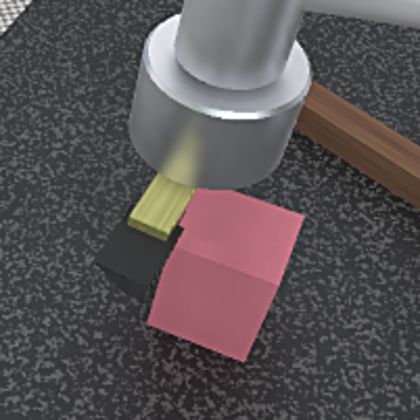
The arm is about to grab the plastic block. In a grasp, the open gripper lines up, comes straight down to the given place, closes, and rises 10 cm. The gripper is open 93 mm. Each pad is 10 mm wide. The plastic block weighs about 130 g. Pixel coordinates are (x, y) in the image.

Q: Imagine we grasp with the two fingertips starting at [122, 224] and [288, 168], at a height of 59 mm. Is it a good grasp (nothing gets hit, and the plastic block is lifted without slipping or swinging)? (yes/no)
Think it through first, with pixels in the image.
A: Way in: clear.
The fingers overlap it by 3 mm from their tips.
They meet a corner or a slope.
That's too steep for friction to hold.
Answer: no
